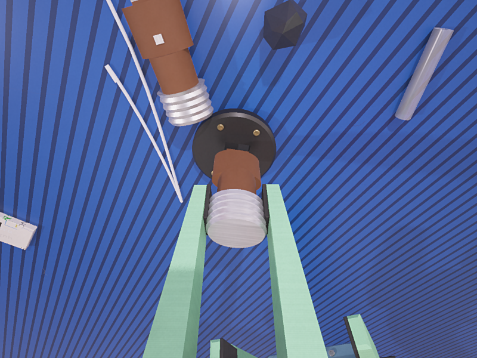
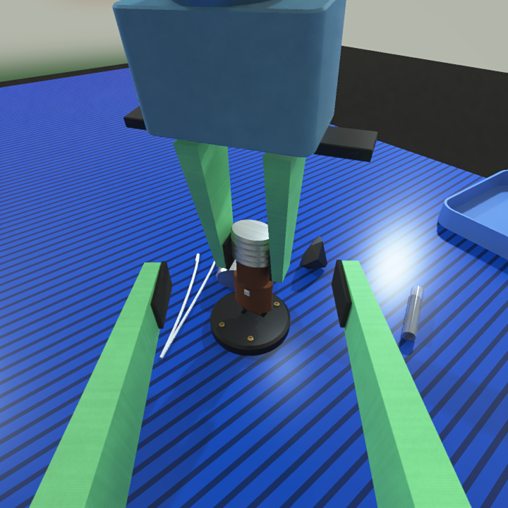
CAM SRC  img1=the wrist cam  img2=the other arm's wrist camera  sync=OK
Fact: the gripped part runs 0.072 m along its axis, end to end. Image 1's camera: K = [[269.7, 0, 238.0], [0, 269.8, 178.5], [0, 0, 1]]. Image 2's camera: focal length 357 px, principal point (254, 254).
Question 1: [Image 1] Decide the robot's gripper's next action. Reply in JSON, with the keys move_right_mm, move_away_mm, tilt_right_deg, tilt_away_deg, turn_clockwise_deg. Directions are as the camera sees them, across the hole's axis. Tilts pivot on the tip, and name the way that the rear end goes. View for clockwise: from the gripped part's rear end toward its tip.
{"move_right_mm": -0.1, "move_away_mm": -0.7, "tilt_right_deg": 0, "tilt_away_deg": 0, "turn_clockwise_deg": 0}
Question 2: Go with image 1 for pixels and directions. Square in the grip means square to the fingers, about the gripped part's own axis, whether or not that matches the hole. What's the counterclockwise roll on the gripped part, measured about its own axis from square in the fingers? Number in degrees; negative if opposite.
-10
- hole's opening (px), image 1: (236, 150)
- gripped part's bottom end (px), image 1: (236, 154)
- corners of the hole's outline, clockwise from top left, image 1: (225, 141), (250, 145), (247, 157), (223, 154)
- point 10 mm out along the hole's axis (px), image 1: (236, 157)
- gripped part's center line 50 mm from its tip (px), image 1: (236, 202)
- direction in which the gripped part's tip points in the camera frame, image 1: [0.00, -0.60, 0.80]
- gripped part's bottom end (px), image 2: (253, 308)
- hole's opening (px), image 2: (253, 312)
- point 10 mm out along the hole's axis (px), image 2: (253, 303)
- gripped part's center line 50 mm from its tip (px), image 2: (252, 257)
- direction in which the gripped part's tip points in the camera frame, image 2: [0.01, 0.78, 0.63]
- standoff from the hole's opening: 5.2 mm
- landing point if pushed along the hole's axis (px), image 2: (253, 313)
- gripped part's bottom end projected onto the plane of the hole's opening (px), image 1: (236, 150)
